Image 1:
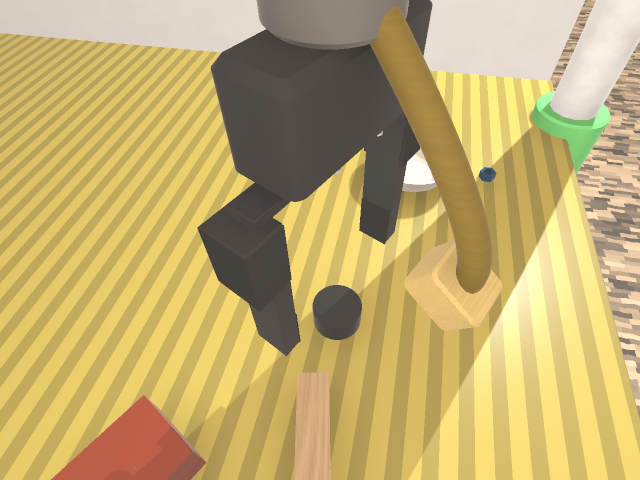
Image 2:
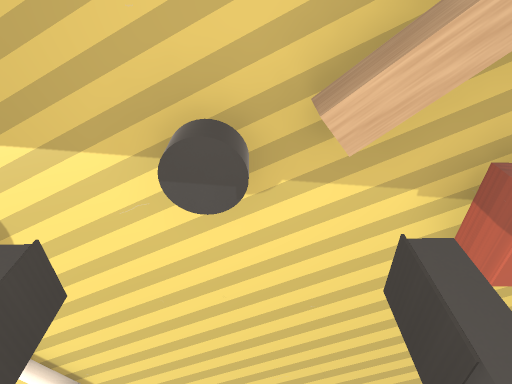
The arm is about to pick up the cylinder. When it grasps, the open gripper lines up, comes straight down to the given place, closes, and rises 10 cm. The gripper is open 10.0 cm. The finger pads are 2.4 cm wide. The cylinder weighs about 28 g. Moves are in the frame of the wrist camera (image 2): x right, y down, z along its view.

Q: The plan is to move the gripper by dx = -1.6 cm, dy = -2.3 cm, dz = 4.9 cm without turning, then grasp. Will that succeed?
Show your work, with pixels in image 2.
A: Open fingertips: [86, 192] and [309, 189]
Their height above the table: 3.0 cm
Way in: clear.
Between the pads: nothing. They close 0.9 cm short of it.
Answer: No

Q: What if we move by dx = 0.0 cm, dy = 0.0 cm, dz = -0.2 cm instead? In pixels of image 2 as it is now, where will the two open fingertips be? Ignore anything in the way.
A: [50, 270] and [393, 265]

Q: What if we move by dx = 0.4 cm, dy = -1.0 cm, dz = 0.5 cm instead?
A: [76, 233] and [395, 228]

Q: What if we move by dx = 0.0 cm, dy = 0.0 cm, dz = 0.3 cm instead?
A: [60, 267] and [387, 262]

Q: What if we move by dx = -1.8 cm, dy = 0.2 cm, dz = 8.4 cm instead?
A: [116, 236] and [295, 234]
